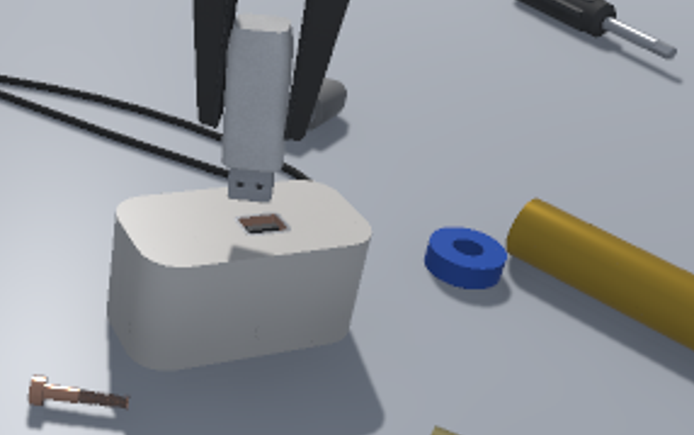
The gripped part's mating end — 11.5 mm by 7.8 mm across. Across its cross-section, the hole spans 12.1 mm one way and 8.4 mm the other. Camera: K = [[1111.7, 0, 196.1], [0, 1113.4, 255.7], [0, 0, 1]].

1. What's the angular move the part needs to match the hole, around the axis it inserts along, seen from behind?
33 degrees counterclockwise

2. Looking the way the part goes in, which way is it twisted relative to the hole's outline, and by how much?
Clockwise, 33°

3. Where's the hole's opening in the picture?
x=262, y=224

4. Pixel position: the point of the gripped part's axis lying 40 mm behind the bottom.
x=260, y=52

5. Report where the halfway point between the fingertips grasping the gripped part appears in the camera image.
x=252, y=126

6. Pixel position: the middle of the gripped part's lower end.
x=250, y=194

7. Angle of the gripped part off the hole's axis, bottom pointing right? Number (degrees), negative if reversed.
5

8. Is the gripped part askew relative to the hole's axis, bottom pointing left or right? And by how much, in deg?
right, 5°

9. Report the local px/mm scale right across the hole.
3.6

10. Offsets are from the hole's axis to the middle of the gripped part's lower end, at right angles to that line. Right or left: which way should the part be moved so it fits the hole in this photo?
right

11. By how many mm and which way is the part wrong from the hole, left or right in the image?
5 mm left

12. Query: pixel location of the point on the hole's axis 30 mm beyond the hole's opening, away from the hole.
x=280, y=125

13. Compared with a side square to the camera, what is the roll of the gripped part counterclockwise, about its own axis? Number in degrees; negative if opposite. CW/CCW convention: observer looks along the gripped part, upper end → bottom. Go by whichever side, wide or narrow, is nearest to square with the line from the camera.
-6

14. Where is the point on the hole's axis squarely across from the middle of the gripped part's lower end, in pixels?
x=269, y=188

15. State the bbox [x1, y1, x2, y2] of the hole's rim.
[236, 214, 289, 234]

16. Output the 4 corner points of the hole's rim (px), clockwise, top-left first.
x=236, y=218, x=275, y=214, x=289, y=229, x=249, y=234

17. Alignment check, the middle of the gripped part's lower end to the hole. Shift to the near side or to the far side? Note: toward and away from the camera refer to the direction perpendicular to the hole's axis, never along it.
far side

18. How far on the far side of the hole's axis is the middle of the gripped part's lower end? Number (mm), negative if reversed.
-5

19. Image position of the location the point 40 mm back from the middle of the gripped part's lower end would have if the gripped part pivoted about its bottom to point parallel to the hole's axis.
x=274, y=53
